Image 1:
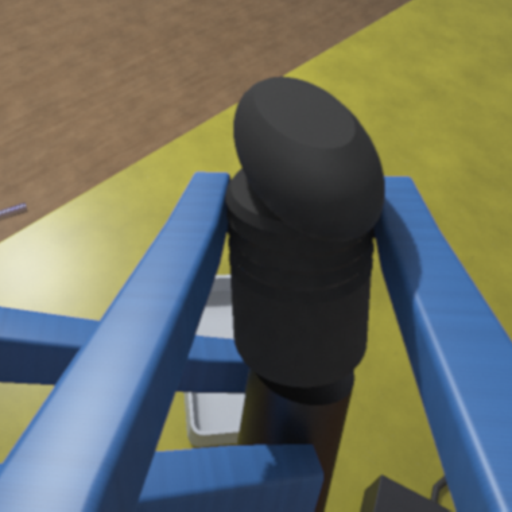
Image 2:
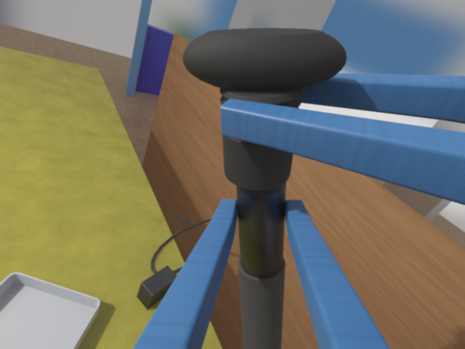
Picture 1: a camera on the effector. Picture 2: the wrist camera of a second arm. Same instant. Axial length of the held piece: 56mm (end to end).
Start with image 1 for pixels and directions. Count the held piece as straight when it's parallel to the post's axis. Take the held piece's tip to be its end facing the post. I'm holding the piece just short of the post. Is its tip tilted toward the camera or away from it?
Away from the camera.
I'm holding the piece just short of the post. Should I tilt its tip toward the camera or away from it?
Toward the camera.
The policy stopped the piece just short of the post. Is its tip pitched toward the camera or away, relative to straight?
Its tip is pitched away from the camera.
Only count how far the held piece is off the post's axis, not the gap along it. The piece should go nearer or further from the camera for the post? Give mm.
Nearer, 1.0 mm.
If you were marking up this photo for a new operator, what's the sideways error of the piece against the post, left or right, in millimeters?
Left, 2.0 mm
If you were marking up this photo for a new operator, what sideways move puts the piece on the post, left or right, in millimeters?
Right, 2.0 mm
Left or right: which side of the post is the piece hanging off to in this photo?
left
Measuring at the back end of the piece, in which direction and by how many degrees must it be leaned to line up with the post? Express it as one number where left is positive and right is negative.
-8°
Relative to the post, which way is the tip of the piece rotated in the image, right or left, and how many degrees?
Right, 8 degrees
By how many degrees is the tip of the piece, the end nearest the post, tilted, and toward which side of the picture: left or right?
8° to the right
